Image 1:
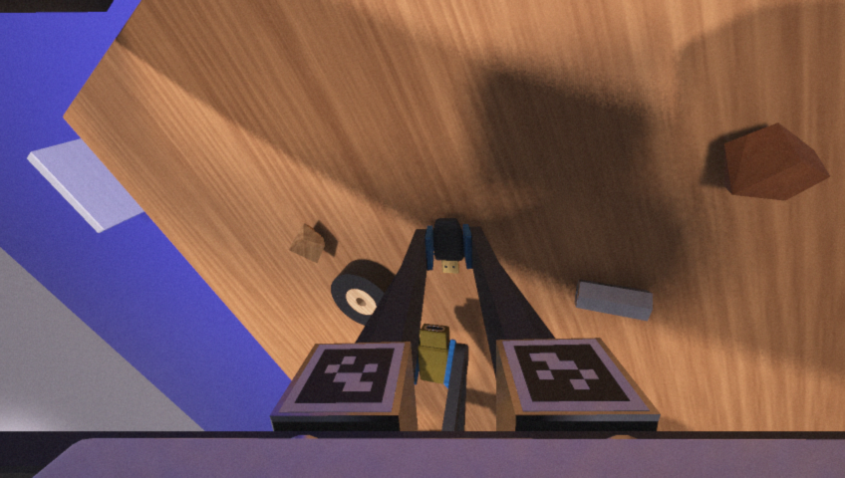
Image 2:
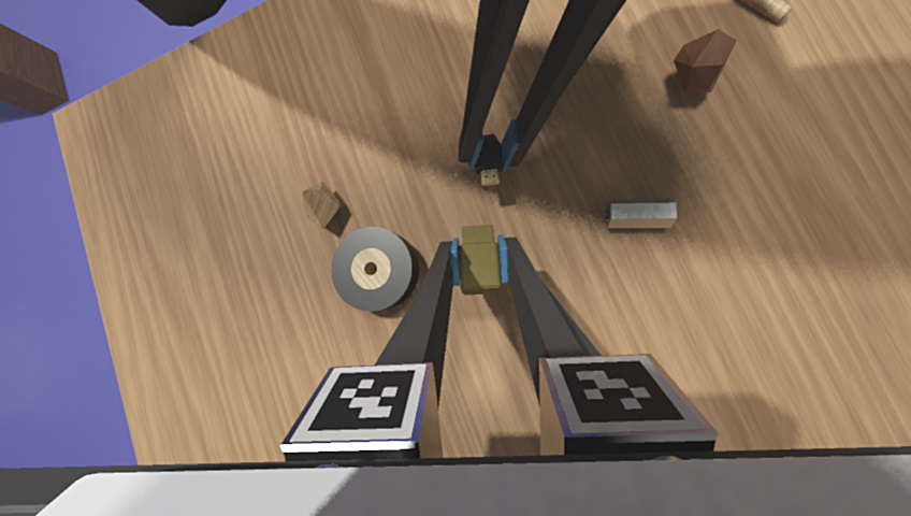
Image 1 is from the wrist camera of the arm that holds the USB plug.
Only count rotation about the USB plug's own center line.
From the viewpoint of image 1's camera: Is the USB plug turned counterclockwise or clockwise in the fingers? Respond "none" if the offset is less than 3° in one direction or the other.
Clockwise
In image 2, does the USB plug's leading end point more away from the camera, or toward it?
Toward
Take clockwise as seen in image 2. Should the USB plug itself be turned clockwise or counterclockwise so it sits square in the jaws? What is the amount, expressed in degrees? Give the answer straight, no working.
Clockwise, 17°
